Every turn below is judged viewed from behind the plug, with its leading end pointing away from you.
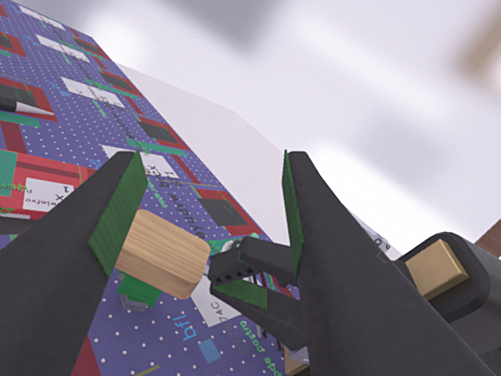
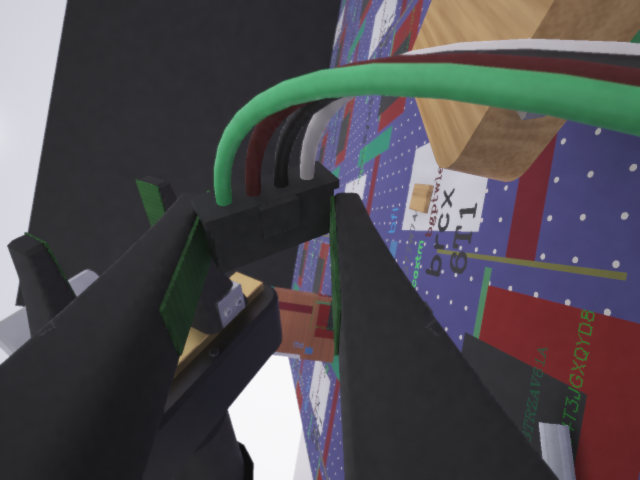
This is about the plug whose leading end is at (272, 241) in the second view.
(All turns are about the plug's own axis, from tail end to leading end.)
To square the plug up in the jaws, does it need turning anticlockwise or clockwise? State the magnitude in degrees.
31° clockwise

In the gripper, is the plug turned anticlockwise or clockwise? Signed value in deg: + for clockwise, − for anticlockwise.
-31
